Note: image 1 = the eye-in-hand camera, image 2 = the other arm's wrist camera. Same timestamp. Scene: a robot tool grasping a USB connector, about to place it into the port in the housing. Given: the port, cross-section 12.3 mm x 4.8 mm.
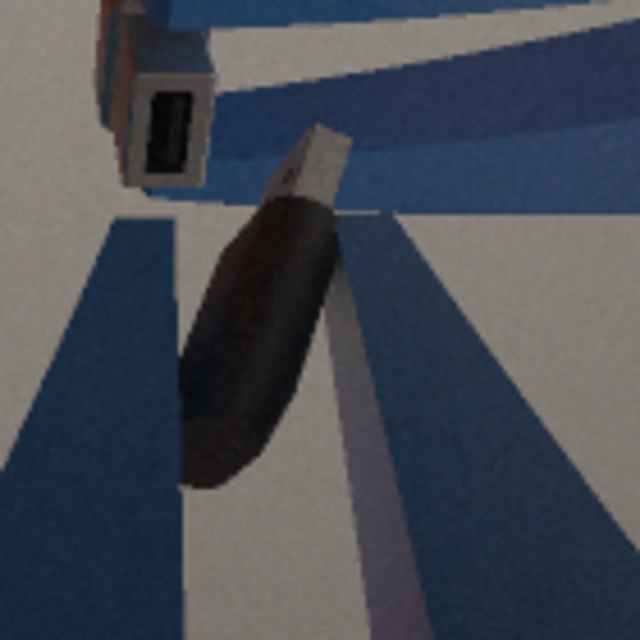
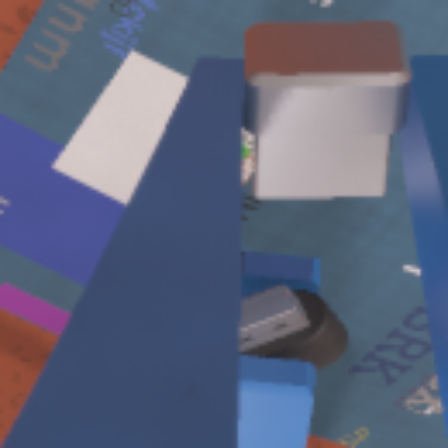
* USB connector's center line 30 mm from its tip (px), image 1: (231, 383)
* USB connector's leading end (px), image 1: (309, 159)
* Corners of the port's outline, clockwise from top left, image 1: (152, 92), (194, 92), (184, 174), (143, 174)
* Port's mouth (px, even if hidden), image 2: (318, 174)
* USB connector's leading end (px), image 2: (248, 312)
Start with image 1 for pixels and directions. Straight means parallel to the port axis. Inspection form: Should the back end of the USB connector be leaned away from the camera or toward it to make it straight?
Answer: The back end should be leaned 6° toward the camera.
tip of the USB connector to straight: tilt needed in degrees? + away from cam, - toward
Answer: +6°
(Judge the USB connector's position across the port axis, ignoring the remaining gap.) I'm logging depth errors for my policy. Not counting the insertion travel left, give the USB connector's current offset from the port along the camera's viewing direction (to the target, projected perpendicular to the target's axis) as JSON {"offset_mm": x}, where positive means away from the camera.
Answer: {"offset_mm": -4.8}
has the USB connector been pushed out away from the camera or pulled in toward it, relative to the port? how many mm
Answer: pulled in toward the camera, 4.8 mm
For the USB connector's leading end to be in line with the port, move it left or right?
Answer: Left
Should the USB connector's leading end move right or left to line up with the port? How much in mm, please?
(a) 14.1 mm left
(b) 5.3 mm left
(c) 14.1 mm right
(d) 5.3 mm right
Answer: a
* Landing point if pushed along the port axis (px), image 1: (278, 71)
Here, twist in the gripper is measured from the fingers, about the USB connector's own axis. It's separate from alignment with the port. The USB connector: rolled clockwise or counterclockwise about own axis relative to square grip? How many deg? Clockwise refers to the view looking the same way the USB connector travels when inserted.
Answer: Clockwise, 21°
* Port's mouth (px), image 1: (168, 134)
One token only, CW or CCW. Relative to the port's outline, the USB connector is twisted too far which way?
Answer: CW
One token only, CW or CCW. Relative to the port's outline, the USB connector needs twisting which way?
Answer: CCW
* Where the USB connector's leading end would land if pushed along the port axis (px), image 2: (251, 237)
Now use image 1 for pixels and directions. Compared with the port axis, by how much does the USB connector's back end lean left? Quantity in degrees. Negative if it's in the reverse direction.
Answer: 26
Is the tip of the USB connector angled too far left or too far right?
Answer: Too far right
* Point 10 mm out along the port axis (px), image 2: (314, 219)
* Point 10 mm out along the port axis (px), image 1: (180, 185)
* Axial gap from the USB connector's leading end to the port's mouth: 17.4 mm
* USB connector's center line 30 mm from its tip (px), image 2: (290, 347)
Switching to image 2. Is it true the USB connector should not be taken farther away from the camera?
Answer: No
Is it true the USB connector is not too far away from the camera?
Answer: Yes
